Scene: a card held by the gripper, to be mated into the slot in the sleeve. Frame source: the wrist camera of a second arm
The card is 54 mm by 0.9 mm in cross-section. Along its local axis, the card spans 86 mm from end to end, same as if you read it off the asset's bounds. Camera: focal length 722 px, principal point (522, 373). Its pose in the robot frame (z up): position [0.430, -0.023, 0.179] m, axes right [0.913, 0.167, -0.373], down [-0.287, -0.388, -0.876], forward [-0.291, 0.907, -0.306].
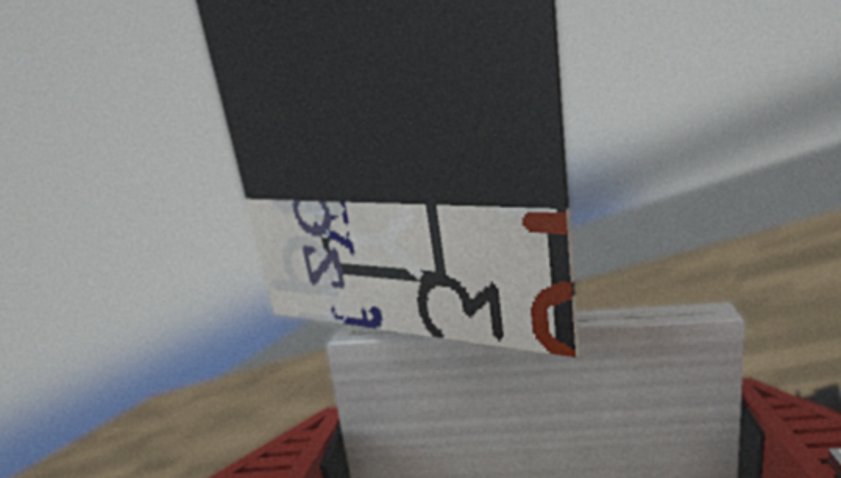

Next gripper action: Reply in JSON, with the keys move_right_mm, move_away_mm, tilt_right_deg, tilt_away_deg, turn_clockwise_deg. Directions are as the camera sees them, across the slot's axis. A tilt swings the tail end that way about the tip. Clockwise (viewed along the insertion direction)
{"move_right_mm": 18.3, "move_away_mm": 5.4, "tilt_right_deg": 1, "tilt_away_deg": 2, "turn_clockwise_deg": -29}
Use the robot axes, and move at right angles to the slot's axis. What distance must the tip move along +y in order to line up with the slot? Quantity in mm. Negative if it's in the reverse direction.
10
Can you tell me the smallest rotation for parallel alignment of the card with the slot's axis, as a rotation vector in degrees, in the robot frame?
[-2, 1, 1]
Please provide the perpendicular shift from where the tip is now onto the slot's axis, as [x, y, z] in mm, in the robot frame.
[15.5, 10.0, -5.1]
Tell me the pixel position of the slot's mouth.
(532, 321)
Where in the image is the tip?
(407, 332)
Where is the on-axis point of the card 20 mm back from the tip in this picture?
(383, 190)
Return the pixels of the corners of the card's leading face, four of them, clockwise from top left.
(280, 315), (284, 313), (569, 354), (566, 357)
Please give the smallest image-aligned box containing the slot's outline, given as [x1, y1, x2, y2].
[358, 309, 710, 333]
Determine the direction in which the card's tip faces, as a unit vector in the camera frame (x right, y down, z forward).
[0.09, 0.90, 0.42]
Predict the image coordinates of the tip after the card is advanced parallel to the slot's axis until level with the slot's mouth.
(409, 345)
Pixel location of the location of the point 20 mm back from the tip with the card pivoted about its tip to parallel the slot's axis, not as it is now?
(387, 189)
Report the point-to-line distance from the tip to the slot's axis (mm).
19
